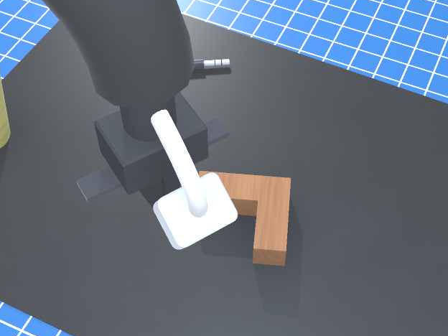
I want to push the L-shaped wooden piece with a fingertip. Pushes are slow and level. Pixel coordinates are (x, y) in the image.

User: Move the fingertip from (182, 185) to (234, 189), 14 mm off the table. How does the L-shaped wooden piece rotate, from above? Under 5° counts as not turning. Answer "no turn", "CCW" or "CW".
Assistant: CW
